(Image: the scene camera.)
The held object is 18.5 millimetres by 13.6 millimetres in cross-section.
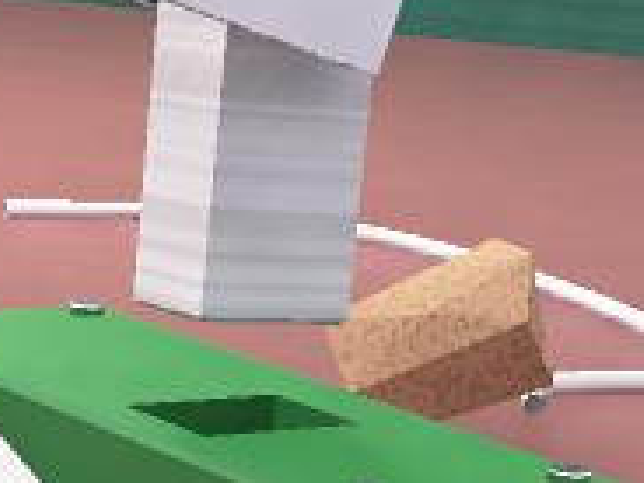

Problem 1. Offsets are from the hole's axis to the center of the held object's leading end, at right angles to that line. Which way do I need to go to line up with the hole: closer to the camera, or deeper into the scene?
Closer to the camera.

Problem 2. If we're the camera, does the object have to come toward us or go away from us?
toward us

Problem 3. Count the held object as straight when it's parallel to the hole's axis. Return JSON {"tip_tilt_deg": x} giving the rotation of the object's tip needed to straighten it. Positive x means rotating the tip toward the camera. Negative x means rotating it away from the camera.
{"tip_tilt_deg": -4}

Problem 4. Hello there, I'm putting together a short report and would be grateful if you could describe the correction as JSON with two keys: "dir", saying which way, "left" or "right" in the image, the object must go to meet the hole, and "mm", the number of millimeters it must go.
{"dir": "right", "mm": 1.1}
